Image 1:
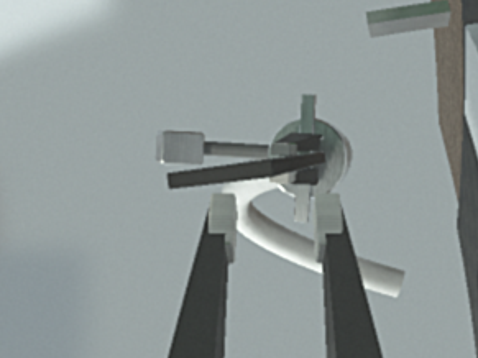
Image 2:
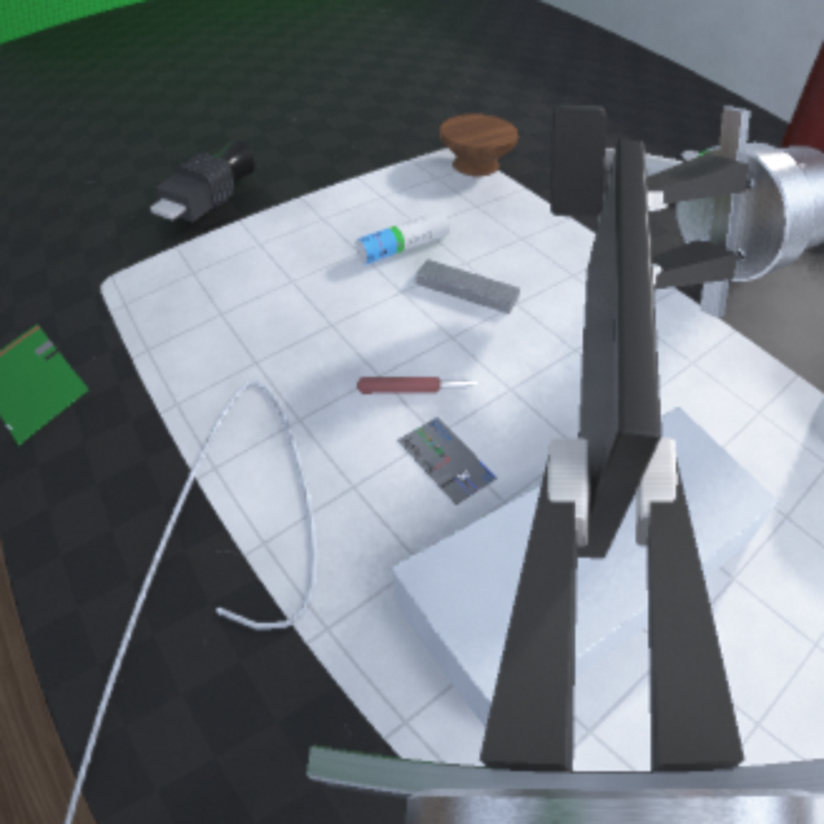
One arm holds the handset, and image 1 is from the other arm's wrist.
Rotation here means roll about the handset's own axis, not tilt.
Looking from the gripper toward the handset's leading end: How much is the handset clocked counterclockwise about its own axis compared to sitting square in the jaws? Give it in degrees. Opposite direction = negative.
-11.6
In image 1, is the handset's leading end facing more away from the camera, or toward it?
toward
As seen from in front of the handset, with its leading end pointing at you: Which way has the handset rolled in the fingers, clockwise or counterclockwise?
counterclockwise
